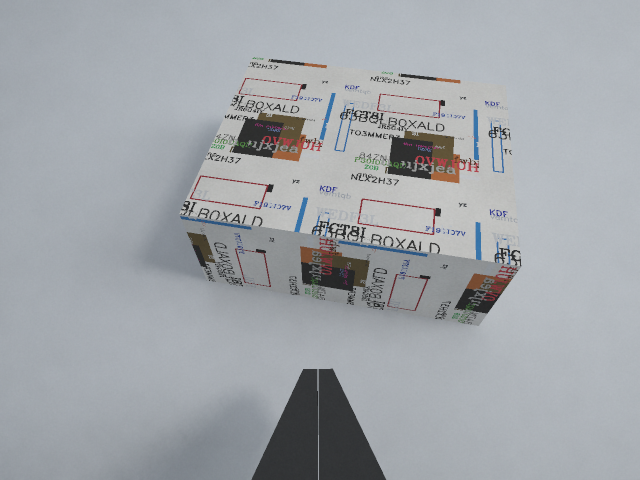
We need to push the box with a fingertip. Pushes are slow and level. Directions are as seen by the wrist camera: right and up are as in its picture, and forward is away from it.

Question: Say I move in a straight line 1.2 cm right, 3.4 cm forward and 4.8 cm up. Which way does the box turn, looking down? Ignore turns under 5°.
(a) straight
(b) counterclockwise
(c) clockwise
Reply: a

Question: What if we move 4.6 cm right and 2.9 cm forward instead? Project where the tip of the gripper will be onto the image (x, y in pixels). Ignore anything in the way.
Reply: (453, 362)

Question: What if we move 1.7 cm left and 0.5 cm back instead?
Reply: (254, 398)

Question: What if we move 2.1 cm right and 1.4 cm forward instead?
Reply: (387, 375)
